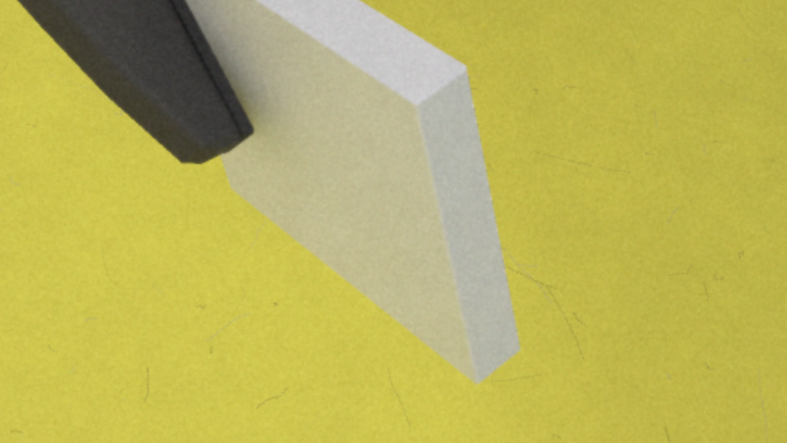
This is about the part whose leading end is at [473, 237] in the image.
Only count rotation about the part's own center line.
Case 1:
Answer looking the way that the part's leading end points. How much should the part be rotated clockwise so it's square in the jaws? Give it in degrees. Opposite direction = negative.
-11
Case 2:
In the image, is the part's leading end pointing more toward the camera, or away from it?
Toward
